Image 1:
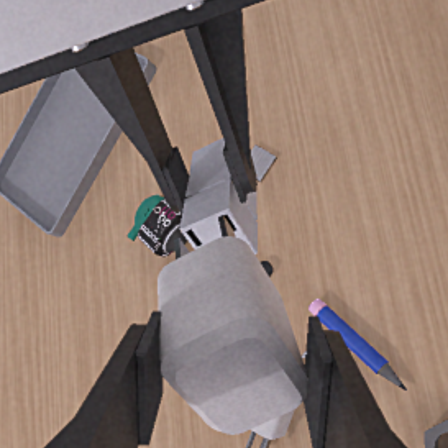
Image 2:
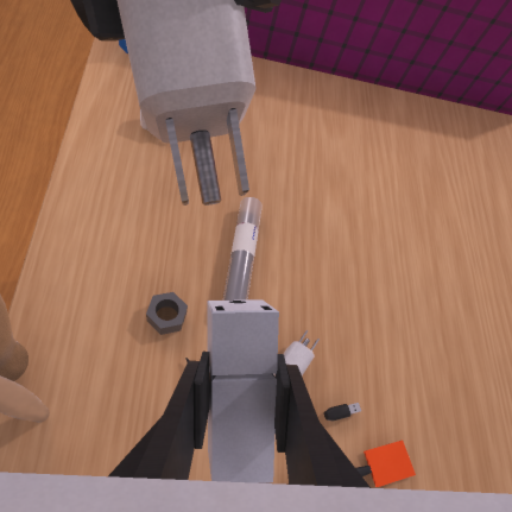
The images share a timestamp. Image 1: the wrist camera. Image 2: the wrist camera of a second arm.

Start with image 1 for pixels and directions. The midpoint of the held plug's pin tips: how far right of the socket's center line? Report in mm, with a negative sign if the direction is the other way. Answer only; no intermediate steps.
-1.4
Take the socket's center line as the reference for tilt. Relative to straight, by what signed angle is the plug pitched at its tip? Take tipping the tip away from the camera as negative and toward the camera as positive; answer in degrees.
-6°
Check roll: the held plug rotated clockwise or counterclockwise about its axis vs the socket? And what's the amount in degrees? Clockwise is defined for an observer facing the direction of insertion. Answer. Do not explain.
1° clockwise
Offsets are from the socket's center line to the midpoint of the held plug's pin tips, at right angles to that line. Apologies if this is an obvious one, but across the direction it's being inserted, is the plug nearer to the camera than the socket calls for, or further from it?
nearer
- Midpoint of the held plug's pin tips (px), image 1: (213, 249)
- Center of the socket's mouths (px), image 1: (219, 242)
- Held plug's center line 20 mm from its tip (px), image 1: (223, 297)
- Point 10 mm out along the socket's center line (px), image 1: (217, 262)
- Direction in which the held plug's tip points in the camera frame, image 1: [-0.14, -0.59, 0.80]
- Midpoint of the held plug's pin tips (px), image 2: (213, 201)
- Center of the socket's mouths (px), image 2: (240, 305)
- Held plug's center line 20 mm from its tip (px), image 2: (196, 105)
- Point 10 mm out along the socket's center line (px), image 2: (240, 269)
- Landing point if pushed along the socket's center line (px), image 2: (213, 315)
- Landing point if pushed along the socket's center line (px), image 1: (218, 194)
